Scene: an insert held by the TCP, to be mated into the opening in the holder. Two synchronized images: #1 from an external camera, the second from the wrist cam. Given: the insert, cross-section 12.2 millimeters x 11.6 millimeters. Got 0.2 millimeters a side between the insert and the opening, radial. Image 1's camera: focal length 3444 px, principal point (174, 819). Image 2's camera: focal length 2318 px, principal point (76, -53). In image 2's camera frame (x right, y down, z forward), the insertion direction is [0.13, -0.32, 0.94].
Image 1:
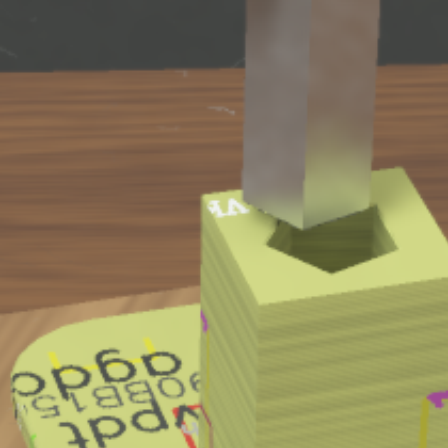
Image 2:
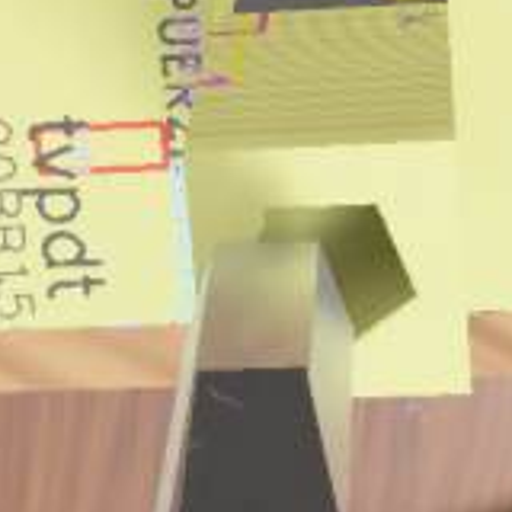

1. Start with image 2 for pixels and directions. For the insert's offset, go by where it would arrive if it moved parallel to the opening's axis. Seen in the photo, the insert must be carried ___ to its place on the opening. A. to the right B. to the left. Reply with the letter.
A
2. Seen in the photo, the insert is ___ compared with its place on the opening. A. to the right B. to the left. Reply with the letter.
B
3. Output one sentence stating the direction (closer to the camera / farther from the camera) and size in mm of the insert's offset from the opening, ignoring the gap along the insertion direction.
The insert is 2.0 mm farther from the camera.
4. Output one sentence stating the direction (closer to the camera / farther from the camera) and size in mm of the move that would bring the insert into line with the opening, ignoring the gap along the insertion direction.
Move it 2.0 mm closer to the camera.
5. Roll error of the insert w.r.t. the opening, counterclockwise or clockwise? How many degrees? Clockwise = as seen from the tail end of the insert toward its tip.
2° clockwise
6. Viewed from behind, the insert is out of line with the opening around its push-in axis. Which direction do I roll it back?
Counterclockwise
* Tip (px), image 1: (306, 200)
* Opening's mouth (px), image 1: (332, 234)
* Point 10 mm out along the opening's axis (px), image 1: (336, 142)
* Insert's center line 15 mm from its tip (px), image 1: (311, 62)
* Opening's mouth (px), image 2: (327, 274)
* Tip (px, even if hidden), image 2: (270, 301)
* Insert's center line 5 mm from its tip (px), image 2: (266, 333)
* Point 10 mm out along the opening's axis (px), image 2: (323, 339)
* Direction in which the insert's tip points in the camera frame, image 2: [0.13, -0.32, 0.94]
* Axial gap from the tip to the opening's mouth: 1.3 mm
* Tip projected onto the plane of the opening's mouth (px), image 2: (270, 293)
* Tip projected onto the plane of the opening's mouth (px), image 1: (306, 212)
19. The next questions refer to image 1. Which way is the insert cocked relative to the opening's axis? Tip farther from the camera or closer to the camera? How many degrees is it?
0°
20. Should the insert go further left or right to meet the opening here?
right
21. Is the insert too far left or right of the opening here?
left
